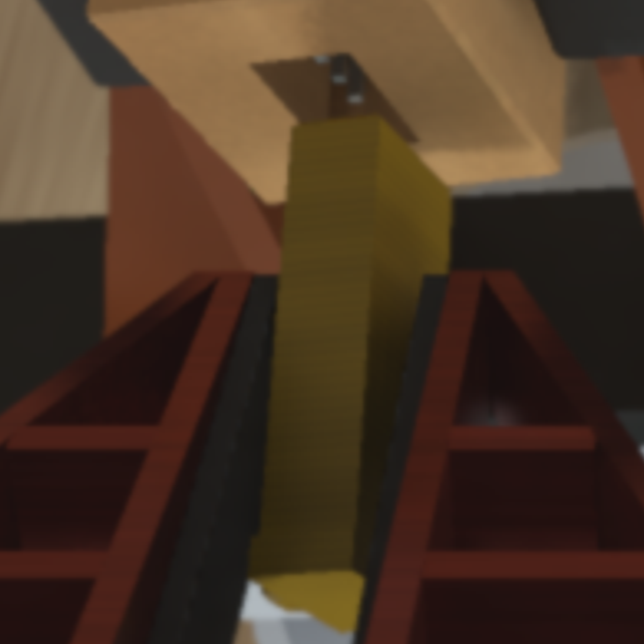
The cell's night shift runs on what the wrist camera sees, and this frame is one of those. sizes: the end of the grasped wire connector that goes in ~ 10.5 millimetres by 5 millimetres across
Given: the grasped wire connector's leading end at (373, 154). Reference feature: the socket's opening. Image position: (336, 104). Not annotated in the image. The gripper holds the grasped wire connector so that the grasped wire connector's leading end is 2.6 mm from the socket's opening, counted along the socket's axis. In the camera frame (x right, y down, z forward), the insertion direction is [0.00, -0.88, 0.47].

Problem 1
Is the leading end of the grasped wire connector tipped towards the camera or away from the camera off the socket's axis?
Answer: Towards
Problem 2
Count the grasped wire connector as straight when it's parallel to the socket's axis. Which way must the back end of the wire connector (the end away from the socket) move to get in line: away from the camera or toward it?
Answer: Toward it
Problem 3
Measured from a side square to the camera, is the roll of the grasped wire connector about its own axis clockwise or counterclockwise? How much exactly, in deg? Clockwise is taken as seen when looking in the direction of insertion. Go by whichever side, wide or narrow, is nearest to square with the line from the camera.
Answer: 23 deg counterclockwise
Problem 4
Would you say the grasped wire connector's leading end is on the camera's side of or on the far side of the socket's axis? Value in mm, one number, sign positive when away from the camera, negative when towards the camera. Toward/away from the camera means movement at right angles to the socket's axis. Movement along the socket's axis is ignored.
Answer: +0.4
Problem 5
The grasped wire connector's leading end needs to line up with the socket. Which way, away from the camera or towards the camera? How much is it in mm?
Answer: 0.4 mm towards
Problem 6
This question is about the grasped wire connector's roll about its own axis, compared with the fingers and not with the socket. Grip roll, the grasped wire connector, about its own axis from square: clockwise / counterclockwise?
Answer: Counterclockwise
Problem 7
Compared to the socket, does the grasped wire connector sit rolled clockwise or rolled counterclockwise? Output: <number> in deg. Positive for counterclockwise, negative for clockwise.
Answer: +1
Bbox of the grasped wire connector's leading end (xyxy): [291, 111, 451, 194]
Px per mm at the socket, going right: 18.8
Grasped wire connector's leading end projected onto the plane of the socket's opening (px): (377, 109)
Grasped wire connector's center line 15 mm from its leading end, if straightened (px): (354, 420)
